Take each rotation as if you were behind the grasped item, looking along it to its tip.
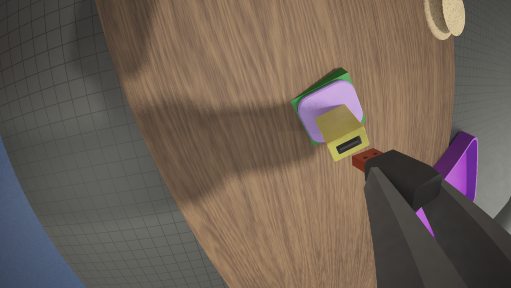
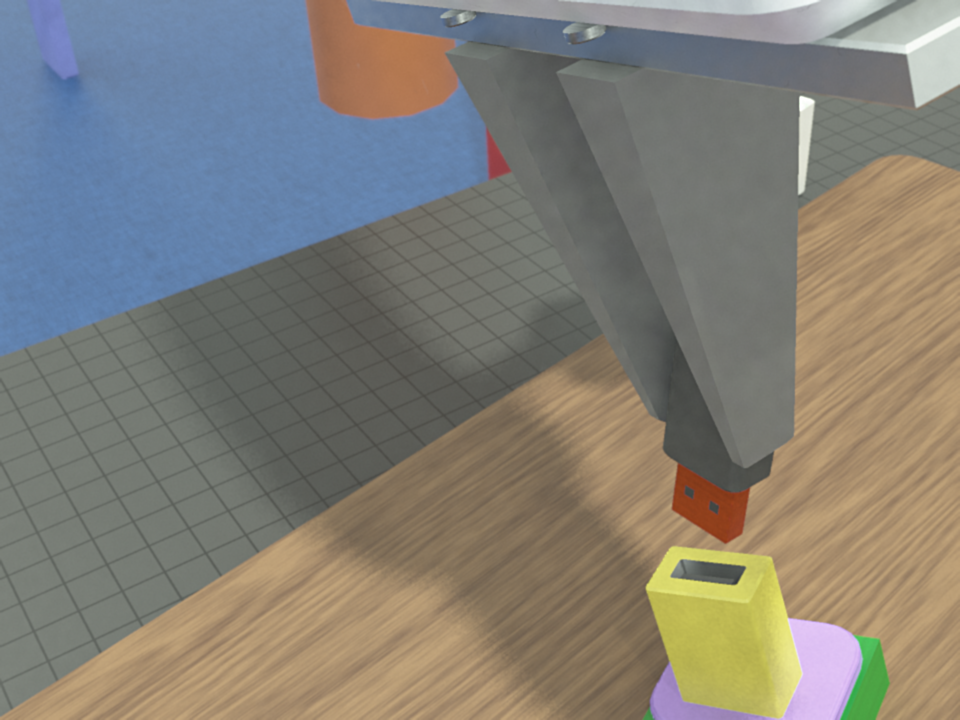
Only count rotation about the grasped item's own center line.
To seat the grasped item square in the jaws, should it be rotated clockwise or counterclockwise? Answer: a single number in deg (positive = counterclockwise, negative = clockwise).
-13.4
